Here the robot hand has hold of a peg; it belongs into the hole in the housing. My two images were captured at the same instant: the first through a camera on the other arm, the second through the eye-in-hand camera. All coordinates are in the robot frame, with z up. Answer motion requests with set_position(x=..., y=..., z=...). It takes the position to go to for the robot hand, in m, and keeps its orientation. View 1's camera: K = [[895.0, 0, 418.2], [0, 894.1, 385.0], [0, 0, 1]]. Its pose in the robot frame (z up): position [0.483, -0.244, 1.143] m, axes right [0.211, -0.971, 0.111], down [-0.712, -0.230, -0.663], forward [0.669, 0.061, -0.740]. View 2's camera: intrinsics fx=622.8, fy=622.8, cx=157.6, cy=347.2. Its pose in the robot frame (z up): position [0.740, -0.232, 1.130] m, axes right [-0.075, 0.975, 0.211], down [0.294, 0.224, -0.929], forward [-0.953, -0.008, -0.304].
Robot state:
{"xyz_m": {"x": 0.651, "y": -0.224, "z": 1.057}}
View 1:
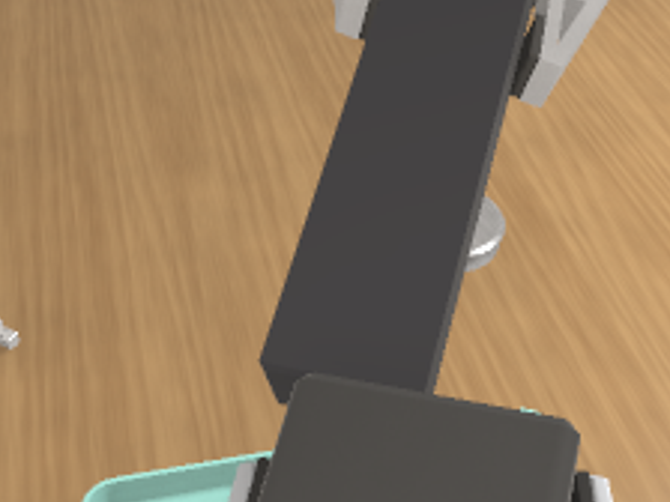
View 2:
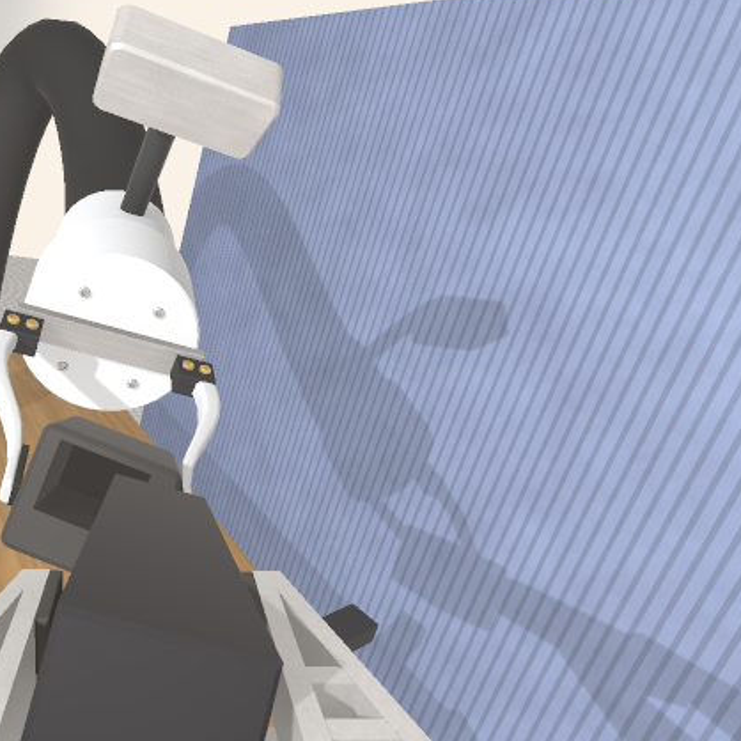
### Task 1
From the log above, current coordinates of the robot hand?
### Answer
{"x": 0.651, "y": -0.224, "z": 1.057}
